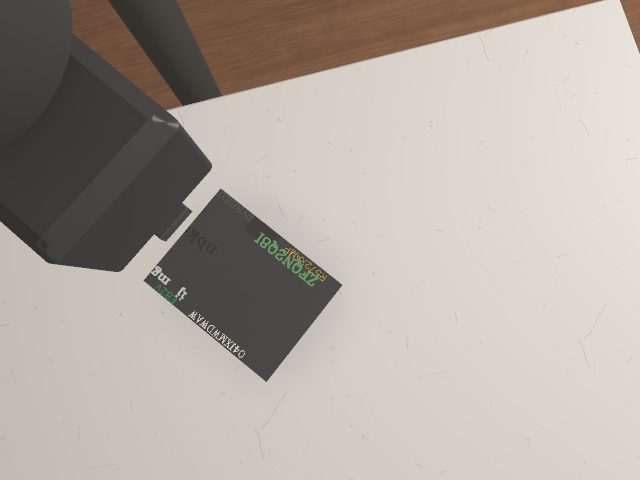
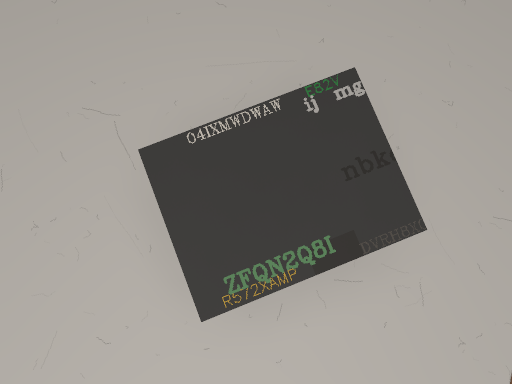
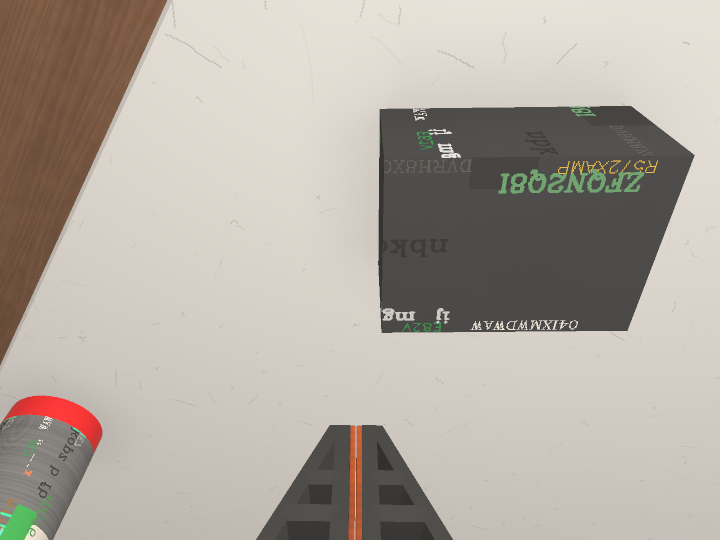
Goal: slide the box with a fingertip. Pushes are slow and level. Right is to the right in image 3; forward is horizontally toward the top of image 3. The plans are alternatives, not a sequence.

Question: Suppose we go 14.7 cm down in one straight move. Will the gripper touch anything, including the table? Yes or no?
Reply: Yes

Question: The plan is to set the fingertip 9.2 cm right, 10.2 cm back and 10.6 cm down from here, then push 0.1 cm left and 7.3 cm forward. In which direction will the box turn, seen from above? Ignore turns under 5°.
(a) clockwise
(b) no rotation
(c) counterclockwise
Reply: c

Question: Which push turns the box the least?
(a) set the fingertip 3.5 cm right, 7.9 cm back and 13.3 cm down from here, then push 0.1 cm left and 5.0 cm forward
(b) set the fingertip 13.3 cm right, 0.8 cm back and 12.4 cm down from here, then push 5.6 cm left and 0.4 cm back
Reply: (b)

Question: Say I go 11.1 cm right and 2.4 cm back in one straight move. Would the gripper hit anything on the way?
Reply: No

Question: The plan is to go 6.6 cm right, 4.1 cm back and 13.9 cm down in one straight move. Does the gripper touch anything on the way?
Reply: Yes

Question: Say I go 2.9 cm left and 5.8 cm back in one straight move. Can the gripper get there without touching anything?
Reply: Yes

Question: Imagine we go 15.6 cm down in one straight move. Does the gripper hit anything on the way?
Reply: Yes.
